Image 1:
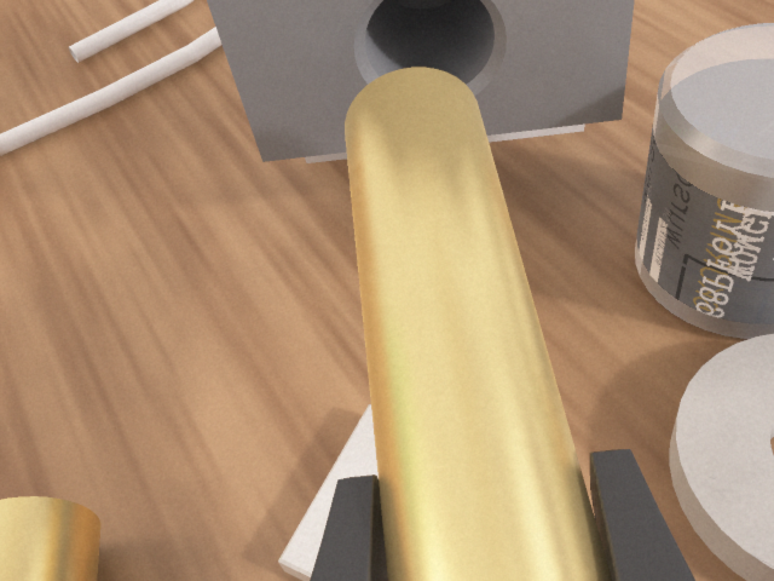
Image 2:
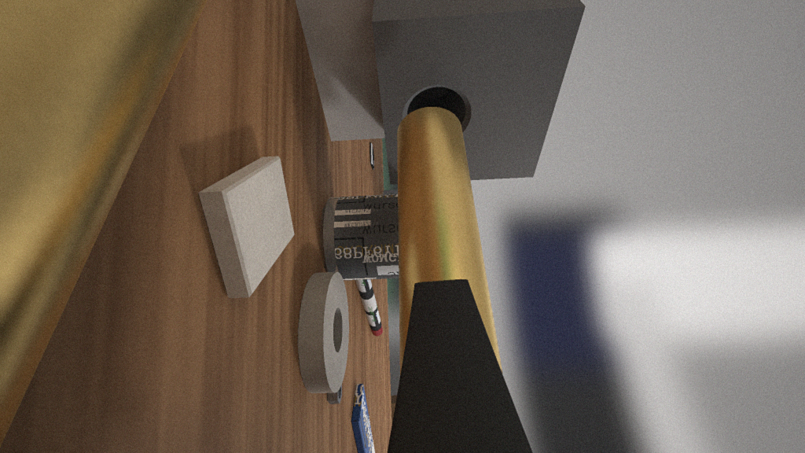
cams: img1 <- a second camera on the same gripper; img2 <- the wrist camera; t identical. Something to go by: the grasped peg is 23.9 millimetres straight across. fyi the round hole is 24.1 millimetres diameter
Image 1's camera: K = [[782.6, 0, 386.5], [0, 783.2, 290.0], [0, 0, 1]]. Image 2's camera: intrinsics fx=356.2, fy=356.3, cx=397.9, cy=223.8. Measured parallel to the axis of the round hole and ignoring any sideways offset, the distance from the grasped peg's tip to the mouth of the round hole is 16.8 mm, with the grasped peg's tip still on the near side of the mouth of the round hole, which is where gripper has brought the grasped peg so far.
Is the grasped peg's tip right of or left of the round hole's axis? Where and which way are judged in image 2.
left

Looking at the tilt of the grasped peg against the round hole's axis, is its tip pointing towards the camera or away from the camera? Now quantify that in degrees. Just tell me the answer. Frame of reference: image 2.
5° towards

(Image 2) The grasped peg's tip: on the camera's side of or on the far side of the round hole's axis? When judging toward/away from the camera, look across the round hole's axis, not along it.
camera's side

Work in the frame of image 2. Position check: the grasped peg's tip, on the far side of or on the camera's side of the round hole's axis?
camera's side
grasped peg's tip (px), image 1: [412, 126]
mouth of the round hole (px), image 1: [430, 48]
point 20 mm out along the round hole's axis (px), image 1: [435, 115]
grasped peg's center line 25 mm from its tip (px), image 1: [431, 226]
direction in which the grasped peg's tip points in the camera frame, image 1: [-0.10, -0.76, 0.65]
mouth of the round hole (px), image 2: [436, 117]
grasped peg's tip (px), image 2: [429, 133]
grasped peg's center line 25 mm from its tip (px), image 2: [433, 185]
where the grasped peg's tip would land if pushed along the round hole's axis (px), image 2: [426, 108]
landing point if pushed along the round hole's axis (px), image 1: [410, 69]
